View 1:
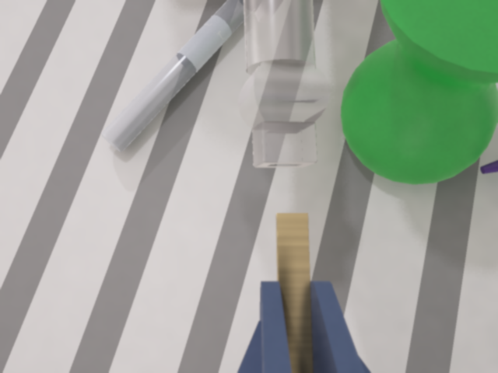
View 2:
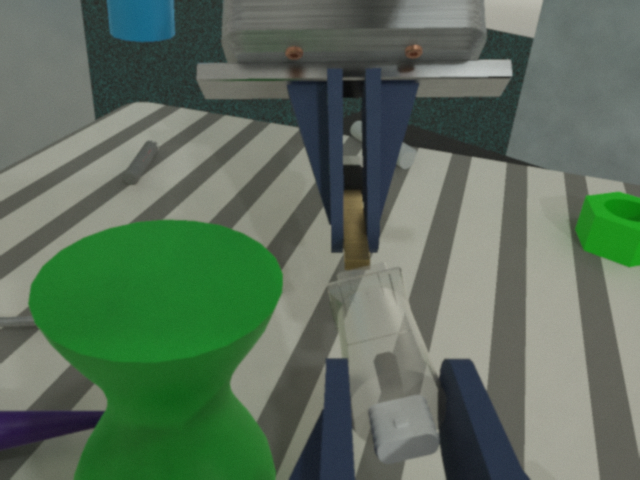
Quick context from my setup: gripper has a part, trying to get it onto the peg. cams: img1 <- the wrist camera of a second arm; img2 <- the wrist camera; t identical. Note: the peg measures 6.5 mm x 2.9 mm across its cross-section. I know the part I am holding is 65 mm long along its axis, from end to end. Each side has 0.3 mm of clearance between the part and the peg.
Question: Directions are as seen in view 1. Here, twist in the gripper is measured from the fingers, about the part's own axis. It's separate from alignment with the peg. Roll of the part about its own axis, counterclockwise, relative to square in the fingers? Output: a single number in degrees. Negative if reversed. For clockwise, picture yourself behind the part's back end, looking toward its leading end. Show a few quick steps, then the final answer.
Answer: Across its leading end, its midline runs from [257, 165] to [310, 165]
Square in the fingers, that would run from [256, 166] to [312, 164]
So it's rolled about 14° counterclockwise
Answer: 14
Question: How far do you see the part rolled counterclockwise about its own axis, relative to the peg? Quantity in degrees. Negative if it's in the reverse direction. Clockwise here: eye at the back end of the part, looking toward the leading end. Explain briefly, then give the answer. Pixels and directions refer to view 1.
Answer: Across its leading end, its midline runs from [257, 165] to [310, 165]
Matched to the peg, that would run from [256, 166] to [312, 164]
So it's rolled about 14° counterclockwise
Answer: 14
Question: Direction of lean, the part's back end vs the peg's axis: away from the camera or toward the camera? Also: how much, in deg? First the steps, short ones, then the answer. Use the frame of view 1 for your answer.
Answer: Leading end at [284, 165]
30 mm back along its center line: [279, 28]
If it were straight, that would be at [282, 37]
The difference has a component of 11.4 px toward the camera
At about 2.44 px/mm, that's 11.4 / 2.44 = 4.7 mm
Its back end leans asin(4.7 / 30) = 9° that way, so its leading end points away from the camera
Answer: 9° toward
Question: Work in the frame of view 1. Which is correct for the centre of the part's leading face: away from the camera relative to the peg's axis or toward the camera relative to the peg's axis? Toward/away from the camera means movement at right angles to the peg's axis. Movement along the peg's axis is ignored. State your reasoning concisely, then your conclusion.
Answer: View 1: leading end at [284, 165], peg at [291, 214]
View 2: leading end at [364, 282], peg at [357, 265]
Let g be the gap along the axis, d the offset away from view 1's camera, and s the offset to the right in view 1
s ≈ -1.2 mm
In view 1 it looks 10.4 mm out along the axis: 0.98 g - 0.17 d = 10.4
In view 2 it looks 4.3 mm out along the axis: 0.46 g + 0.87 d - 0.18 s = 4.3
Solving: g = 10.5 mm, d = -0.8 mm
Answer: toward
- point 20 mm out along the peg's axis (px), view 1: [289, 123]
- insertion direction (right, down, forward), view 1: [0.00, 0.97, -0.24]
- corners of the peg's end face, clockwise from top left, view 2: [344, 260], [370, 259], [370, 270], [344, 270]
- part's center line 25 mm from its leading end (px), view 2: [376, 326]
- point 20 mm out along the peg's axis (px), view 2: [361, 306]
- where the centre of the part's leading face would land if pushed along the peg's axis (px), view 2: [362, 262]
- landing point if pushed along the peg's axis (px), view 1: [285, 213]
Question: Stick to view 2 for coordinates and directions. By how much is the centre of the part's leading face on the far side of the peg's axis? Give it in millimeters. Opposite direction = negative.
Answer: -0.6
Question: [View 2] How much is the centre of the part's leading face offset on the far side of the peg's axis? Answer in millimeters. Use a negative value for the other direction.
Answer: -0.6
